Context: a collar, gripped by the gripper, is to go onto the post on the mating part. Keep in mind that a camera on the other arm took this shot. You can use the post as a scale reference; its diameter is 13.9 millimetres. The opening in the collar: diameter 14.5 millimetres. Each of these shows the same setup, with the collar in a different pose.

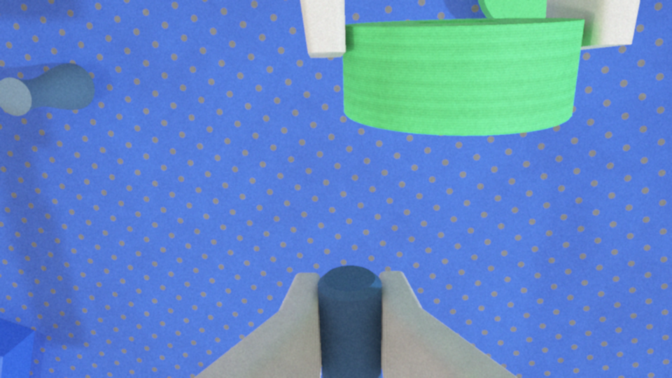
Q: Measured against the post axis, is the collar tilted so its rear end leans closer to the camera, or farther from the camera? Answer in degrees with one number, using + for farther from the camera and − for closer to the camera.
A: 0

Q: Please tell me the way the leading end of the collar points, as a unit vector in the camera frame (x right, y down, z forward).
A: [0.03, 0.94, 0.34]

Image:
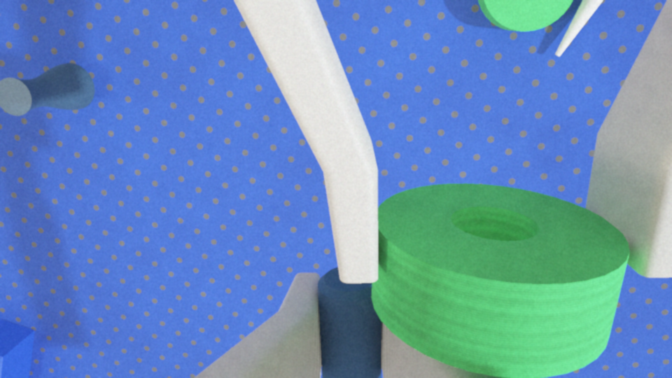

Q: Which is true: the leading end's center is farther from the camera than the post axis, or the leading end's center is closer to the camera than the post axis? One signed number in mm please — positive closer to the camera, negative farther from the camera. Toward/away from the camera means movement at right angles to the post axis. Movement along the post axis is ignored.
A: +12

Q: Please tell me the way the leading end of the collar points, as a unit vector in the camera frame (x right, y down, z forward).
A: [-0.02, 0.94, 0.34]

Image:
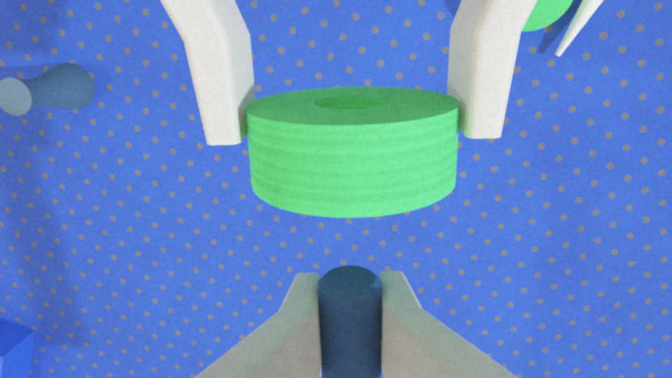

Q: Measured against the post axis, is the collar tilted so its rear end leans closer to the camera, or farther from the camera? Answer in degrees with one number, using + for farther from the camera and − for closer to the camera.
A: 0

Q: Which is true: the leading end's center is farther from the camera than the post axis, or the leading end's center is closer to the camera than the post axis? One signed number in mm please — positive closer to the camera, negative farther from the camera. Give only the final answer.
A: -2

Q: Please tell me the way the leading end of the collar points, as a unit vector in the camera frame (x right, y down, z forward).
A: [0.03, 0.94, 0.34]

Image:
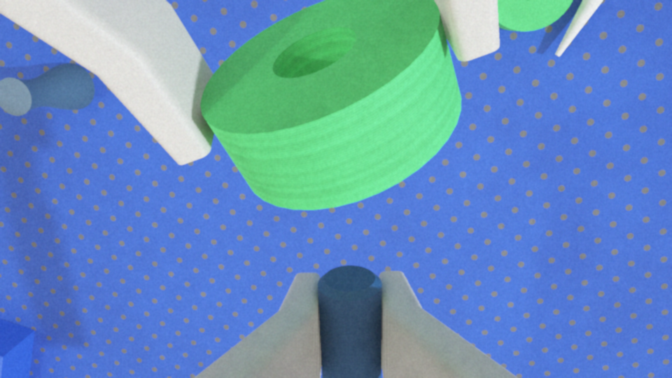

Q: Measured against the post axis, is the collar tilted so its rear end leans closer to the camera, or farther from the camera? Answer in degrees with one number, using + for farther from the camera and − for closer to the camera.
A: -22

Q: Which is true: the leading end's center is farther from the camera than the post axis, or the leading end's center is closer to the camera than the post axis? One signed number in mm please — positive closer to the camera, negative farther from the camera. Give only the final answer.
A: +7

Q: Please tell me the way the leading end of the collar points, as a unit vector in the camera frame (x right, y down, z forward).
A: [0.36, 0.70, 0.62]

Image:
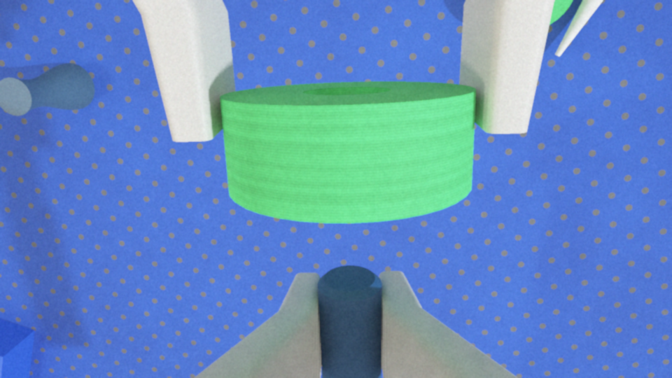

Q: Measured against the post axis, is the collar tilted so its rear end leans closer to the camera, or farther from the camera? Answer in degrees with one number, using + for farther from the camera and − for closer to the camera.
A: +4

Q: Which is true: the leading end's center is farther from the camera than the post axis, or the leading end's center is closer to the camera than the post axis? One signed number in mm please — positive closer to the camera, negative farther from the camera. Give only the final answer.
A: +14

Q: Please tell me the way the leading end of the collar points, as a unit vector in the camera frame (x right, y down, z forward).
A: [0.03, 0.96, 0.28]

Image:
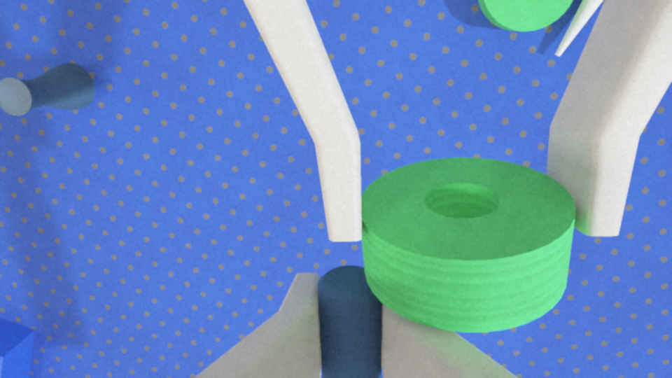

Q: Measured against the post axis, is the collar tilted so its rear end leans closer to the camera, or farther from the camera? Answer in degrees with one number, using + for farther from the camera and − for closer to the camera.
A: -8

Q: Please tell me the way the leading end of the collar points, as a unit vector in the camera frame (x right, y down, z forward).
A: [0.11, 0.89, 0.45]

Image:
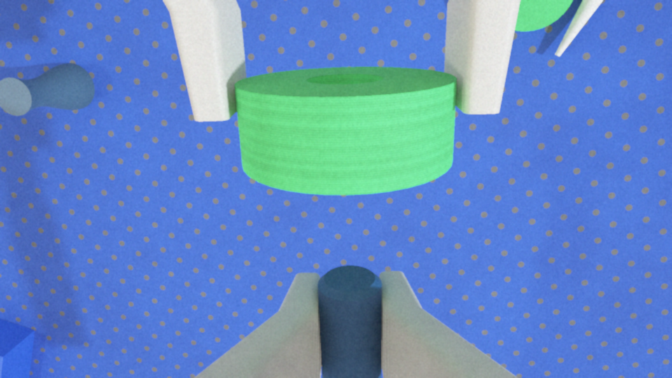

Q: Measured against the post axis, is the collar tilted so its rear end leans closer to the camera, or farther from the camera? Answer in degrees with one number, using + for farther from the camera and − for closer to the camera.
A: 0

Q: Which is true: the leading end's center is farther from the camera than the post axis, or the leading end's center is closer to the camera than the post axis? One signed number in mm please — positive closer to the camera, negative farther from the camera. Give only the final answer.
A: 0

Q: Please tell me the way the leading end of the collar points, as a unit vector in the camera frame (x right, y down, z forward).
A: [0.03, 0.94, 0.34]

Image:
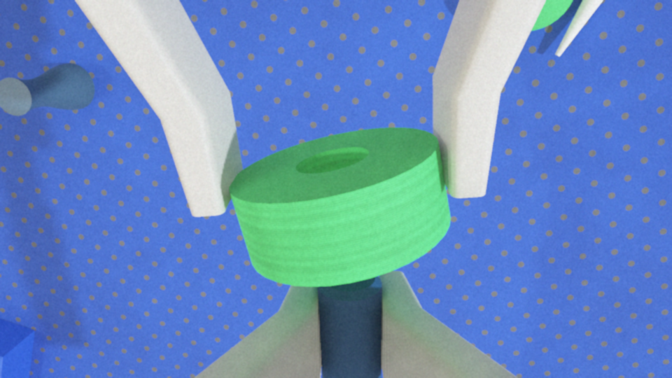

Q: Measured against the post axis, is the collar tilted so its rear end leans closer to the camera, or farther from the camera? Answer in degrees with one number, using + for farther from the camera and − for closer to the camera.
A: 0

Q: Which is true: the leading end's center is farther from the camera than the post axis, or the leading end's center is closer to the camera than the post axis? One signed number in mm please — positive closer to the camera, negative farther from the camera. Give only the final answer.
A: +2

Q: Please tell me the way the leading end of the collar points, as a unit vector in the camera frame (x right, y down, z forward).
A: [0.22, 0.92, 0.33]
